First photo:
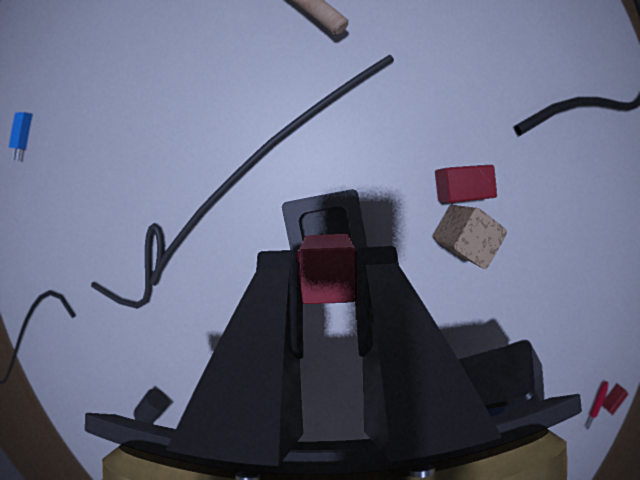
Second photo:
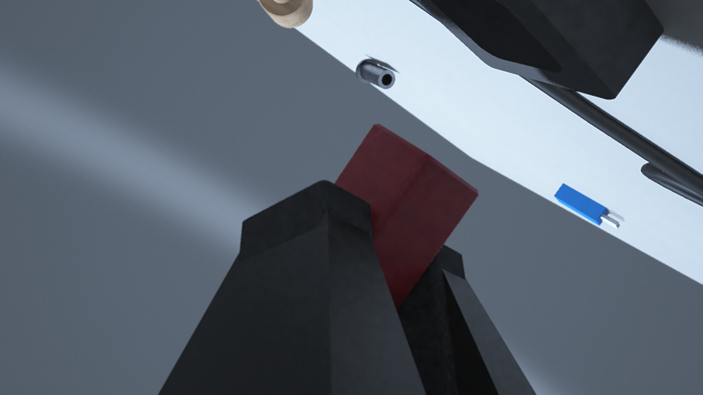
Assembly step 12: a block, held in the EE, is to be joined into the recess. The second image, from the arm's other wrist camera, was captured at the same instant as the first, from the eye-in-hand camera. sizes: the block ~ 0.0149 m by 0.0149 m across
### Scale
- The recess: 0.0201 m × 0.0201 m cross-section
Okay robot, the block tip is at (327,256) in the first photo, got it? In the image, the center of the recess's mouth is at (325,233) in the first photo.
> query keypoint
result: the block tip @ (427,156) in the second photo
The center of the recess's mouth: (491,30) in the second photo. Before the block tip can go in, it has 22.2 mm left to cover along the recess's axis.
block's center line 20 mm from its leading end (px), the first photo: (327,272)
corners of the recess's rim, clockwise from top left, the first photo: (296,213), (345,204), (354,253), (306,261)
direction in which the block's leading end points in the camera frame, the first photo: [0.01, -0.16, 0.99]
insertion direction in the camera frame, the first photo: [0.03, -0.15, 0.99]
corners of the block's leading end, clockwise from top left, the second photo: (376,122), (430,155), (479,191), (425,157)
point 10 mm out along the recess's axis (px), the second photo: (455,84)
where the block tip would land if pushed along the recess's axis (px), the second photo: (510,34)
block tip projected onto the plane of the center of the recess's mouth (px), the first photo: (328,244)
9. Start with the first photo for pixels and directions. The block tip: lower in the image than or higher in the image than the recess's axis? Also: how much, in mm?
lower, 4.6 mm
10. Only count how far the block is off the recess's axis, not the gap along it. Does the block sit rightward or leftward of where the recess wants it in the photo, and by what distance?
Rightward, 0.9 mm
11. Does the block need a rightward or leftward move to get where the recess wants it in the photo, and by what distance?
Leftward, 0.9 mm
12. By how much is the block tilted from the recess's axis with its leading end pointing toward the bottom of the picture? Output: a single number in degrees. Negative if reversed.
0
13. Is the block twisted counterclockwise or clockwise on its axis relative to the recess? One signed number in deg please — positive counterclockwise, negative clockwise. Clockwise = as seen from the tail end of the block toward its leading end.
-8
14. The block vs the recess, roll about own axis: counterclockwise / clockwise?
clockwise
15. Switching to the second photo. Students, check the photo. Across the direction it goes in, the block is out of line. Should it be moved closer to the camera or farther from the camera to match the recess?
Farther
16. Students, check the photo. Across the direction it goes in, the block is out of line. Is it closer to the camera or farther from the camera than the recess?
Closer
